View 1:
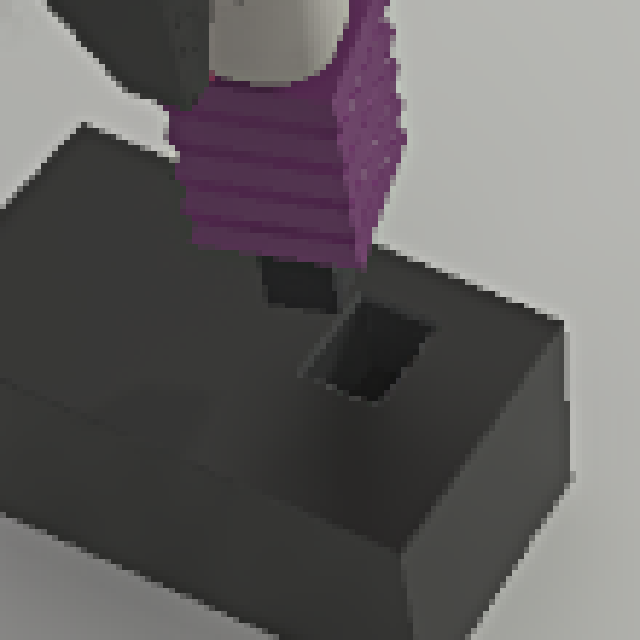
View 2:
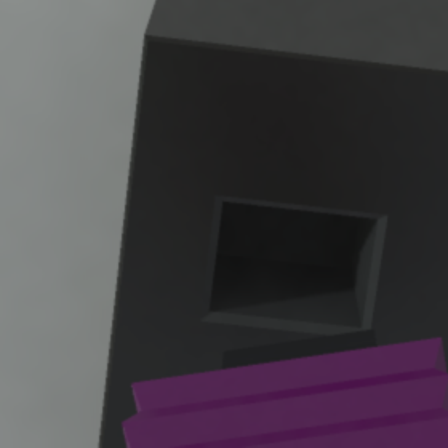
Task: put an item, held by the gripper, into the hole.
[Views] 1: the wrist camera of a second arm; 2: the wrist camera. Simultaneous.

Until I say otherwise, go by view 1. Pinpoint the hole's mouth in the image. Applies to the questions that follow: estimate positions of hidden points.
[369, 347]
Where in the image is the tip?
[317, 274]
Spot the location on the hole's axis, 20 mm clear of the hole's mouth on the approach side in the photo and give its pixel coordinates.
[353, 248]
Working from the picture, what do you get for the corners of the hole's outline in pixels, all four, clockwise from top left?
[362, 294], [434, 324], [376, 402], [303, 370]
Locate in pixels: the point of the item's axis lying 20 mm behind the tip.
[297, 161]
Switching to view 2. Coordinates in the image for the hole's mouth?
[293, 268]
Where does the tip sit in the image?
[307, 387]
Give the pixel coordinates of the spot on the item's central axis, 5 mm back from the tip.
[307, 416]
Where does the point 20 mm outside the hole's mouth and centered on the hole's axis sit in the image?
[300, 363]
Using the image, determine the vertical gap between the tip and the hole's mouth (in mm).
14
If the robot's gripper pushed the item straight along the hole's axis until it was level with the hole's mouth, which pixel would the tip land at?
[302, 319]
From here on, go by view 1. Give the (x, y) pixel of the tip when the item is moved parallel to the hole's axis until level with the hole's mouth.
[330, 341]
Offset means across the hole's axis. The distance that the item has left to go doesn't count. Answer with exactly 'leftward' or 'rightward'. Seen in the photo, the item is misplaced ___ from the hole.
leftward
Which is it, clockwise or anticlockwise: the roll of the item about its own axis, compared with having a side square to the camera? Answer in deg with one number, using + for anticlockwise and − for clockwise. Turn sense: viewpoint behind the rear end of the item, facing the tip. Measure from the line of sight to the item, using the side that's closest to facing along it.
-23
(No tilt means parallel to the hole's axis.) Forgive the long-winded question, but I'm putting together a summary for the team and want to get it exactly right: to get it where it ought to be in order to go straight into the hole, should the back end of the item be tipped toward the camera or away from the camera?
Toward
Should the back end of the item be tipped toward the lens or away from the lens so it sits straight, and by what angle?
Toward the lens, 2°
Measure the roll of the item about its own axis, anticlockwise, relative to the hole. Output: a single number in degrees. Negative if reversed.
17
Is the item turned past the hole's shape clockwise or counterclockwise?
counterclockwise
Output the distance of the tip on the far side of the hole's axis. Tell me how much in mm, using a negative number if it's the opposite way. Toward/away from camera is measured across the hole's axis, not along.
2
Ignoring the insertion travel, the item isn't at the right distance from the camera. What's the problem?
It's too far from the camera.
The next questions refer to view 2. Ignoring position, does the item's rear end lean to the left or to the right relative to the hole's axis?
left
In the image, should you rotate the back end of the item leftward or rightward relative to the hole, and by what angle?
Rightward, 2°
